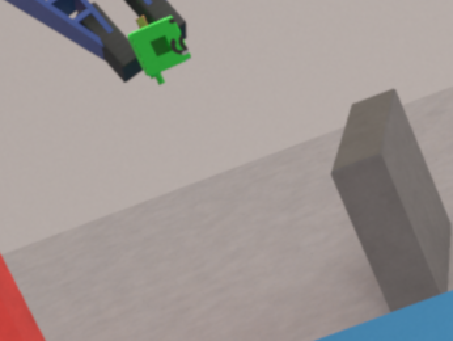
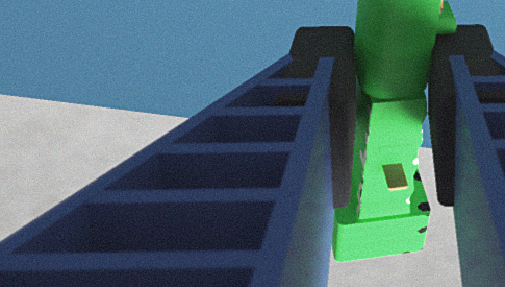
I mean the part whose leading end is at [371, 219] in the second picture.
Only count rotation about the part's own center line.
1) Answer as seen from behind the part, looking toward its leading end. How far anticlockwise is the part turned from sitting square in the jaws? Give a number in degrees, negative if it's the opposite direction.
12.3
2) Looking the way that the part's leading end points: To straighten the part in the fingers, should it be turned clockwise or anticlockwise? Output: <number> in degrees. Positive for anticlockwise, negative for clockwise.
-12.3
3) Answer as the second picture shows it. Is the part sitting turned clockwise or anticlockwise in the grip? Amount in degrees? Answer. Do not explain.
anticlockwise, 12.3°
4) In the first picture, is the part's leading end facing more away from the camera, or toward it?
toward
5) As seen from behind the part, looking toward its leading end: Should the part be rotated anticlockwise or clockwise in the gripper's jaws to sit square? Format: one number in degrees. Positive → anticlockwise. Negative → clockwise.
-12.3
